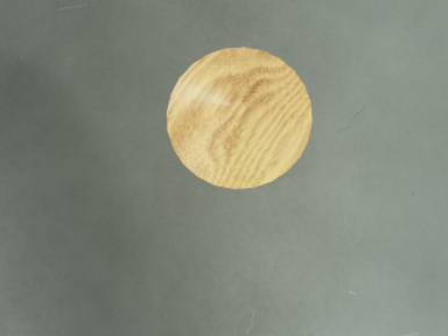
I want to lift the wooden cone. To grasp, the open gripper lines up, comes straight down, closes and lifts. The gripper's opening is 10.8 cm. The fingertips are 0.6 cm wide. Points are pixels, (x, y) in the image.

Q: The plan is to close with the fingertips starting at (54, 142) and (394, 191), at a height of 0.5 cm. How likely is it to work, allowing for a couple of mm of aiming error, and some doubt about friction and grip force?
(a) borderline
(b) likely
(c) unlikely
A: c
